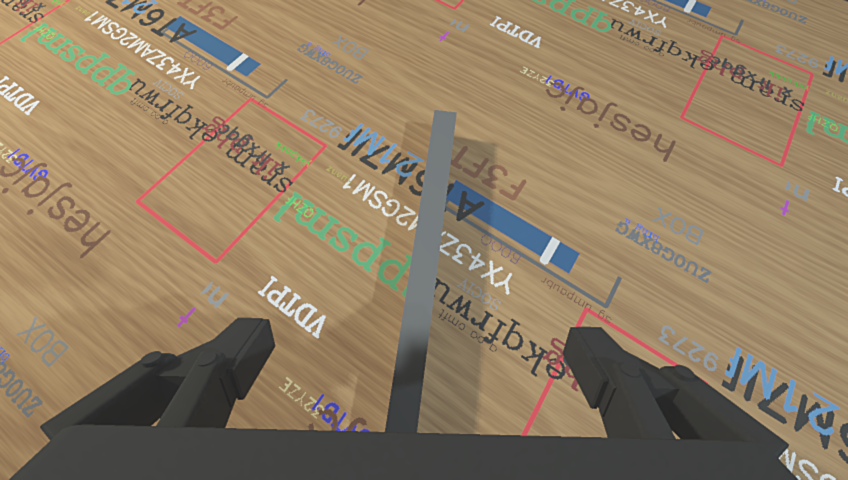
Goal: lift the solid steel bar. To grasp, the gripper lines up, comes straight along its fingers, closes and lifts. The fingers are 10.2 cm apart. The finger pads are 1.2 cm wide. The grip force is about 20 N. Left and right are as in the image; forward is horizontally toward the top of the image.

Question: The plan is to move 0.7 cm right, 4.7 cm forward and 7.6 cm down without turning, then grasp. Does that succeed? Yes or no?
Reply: Yes

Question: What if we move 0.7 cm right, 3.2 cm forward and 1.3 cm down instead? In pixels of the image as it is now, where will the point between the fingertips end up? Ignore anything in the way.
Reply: (436, 257)

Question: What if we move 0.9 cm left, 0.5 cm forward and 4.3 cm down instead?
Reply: (400, 329)

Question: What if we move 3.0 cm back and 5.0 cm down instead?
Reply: (419, 406)

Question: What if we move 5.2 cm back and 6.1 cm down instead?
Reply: (419, 454)

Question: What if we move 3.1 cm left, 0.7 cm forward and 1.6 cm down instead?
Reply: (342, 318)

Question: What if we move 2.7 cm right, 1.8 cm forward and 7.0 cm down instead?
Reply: (466, 308)

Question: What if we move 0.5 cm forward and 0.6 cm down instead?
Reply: (419, 323)
